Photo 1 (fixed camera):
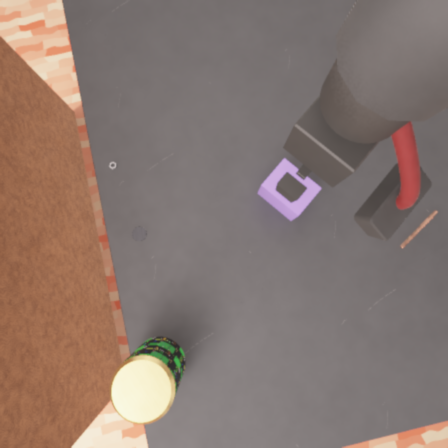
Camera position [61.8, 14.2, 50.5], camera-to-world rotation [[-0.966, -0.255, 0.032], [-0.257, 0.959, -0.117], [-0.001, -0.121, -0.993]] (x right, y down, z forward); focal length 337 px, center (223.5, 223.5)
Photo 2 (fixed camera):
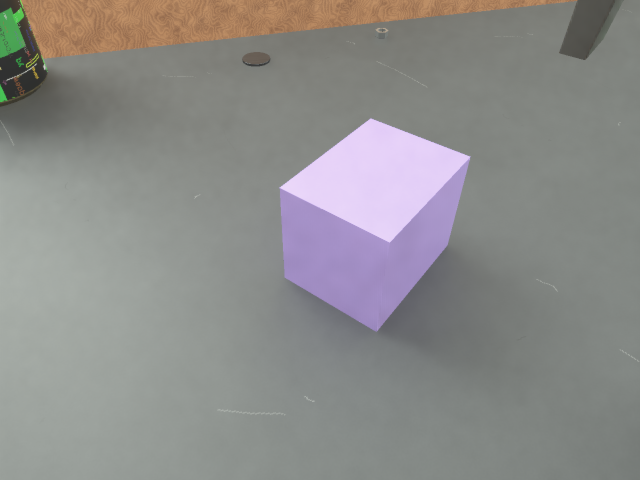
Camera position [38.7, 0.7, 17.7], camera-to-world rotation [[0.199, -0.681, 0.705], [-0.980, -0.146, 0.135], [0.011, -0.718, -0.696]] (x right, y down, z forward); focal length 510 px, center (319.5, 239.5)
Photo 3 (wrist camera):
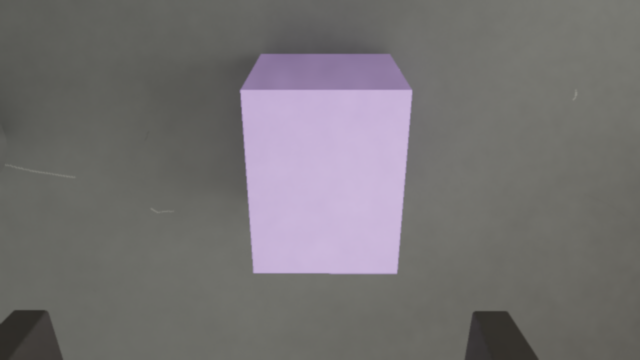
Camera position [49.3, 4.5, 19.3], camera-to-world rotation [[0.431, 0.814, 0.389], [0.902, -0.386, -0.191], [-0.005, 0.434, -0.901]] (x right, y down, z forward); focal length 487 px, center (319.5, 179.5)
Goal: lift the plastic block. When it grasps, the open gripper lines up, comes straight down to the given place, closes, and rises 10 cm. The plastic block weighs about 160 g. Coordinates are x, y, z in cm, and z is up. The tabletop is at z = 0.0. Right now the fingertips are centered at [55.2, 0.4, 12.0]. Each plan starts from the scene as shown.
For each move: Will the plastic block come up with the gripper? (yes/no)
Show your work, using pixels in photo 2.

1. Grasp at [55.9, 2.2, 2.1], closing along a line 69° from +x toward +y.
Open fingertips: [285, 193] and [440, 259]
Their height above the table: 2.1 cm
Way in: clear.
The fingers overlap it by 3.2 cm from their tips.
Width at the pads: 5.1 cm
Once gripped, the pads press on it head-on.
Weight: about 160 g
Center of mass: [373, 219], 0.1 cm horizontally from the middle of where it's gripped
The pads can hold that.
Answer: yes

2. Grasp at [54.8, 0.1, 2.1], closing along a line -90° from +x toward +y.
Open fingertips: [312, 234] and [499, 262]
Their height above the table: 2.1 cm
Way in: a finger hits the plastic block at [292, 188].
Answer: no

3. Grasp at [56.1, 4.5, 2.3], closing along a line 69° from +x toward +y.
Open fingertips: [241, 180] and [387, 244]
Their height above the table: 2.3 cm
Way in: a finger hits the plastic block at [419, 184].
Answer: no
